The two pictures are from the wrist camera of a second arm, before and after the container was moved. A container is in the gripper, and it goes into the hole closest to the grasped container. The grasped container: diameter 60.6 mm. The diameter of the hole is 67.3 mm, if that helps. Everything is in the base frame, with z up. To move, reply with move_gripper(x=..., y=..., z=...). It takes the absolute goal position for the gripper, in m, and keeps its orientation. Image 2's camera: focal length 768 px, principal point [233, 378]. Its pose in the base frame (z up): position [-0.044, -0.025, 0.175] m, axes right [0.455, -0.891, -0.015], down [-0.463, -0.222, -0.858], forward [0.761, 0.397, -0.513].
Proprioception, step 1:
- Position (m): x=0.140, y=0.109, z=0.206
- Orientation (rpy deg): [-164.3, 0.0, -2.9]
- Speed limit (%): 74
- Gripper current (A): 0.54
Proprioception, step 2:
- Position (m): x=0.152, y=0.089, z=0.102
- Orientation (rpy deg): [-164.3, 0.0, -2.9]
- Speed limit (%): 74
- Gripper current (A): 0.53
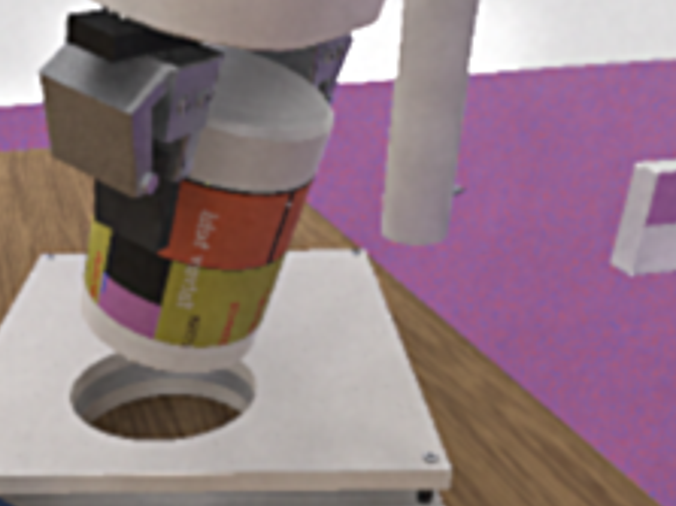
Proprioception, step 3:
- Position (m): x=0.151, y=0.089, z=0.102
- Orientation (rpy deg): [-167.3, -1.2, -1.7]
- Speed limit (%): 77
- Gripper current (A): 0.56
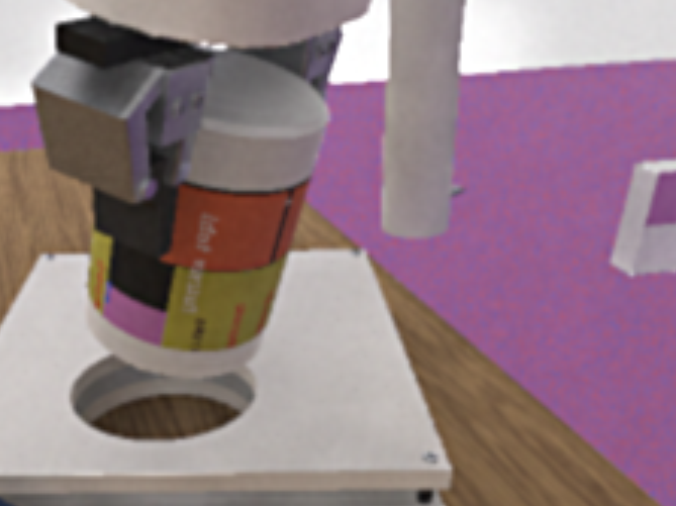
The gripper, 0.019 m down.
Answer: move_gripper(x=0.151, y=0.089, z=0.083)
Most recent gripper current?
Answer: 0.56 A
